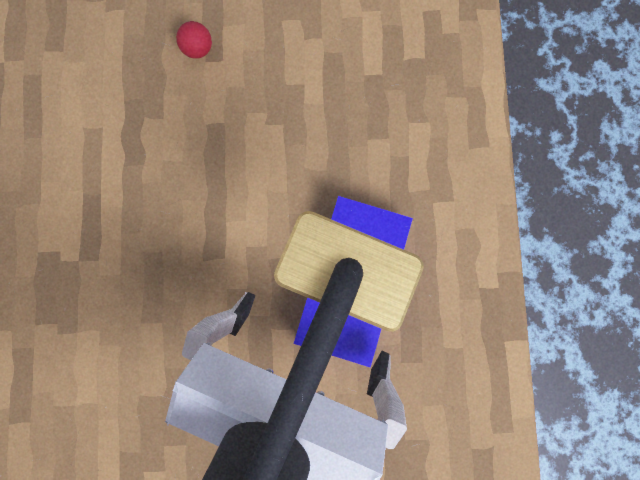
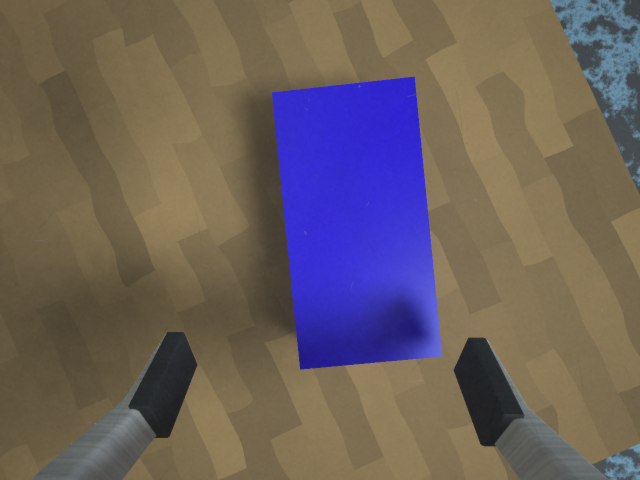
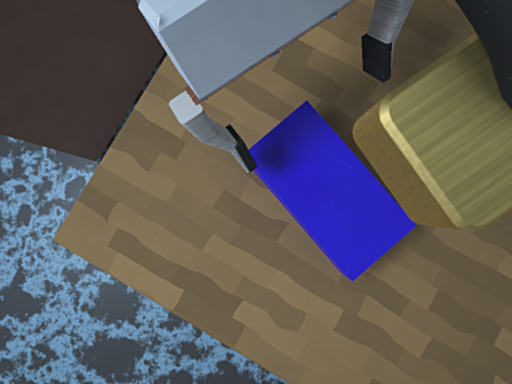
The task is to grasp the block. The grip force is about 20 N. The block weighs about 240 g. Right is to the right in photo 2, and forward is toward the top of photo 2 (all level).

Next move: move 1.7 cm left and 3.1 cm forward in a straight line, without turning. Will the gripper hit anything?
No.
